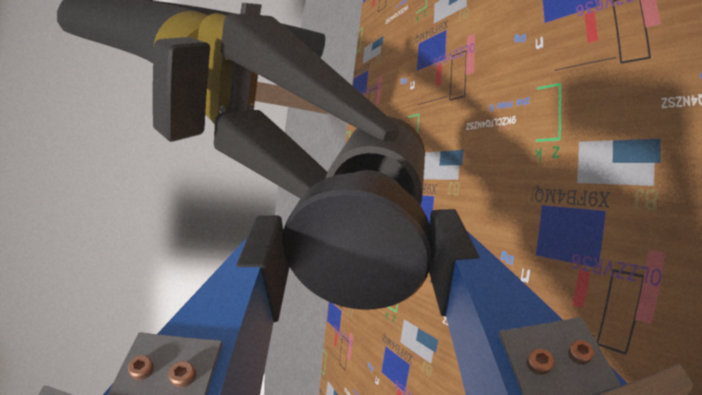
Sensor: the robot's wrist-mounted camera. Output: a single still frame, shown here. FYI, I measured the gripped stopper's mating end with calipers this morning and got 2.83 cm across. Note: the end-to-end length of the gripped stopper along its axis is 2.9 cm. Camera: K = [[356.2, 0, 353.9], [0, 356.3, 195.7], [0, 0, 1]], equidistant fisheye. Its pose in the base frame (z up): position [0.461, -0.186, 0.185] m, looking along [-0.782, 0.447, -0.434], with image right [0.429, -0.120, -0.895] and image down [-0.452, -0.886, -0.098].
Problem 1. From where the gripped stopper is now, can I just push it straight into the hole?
Yes. It's lined up and straight, so push it straight in.
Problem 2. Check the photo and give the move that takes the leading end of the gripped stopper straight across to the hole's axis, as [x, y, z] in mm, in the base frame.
[-0.1, 0.2, 0.4]
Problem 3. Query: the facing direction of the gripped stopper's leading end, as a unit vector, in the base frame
[-0.37, 0.79, -0.50]
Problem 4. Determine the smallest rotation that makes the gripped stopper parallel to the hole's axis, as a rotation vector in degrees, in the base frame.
[-1, 0, 0]
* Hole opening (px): x=372, y=193
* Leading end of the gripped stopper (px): x=370, y=203
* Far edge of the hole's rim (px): x=361, y=226
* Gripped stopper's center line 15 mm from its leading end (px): x=362, y=229
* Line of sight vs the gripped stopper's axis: 31 degrees
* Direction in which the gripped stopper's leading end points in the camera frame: [0.19, -0.48, 0.86]
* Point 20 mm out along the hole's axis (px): x=361, y=224
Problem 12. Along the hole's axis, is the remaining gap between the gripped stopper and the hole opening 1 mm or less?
No
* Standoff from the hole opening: 6.9 mm
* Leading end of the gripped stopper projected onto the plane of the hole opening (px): x=374, y=193
